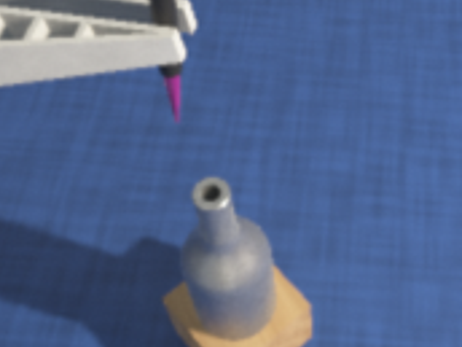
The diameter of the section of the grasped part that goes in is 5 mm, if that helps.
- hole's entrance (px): (210, 193)
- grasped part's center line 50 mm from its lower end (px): (165, 25)
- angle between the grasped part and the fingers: 103°
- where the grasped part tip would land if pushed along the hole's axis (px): (200, 207)
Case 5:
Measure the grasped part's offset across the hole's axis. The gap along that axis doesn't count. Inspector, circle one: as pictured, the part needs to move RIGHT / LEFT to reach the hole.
Right
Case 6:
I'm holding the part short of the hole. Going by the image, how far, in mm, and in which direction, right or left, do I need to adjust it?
5.1 mm, right
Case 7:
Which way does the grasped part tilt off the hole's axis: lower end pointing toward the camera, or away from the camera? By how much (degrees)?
away, 7°
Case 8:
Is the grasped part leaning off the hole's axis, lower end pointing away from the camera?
yes
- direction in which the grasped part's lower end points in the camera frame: [-0.15, 0.47, 0.87]
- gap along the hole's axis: 55.8 mm
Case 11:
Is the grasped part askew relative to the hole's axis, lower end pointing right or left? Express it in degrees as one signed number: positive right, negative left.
-4
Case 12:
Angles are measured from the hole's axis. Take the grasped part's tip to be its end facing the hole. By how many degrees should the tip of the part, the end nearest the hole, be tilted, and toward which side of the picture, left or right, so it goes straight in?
4° to the right
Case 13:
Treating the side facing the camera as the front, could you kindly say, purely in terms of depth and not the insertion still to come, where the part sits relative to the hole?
In front of it
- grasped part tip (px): (177, 121)
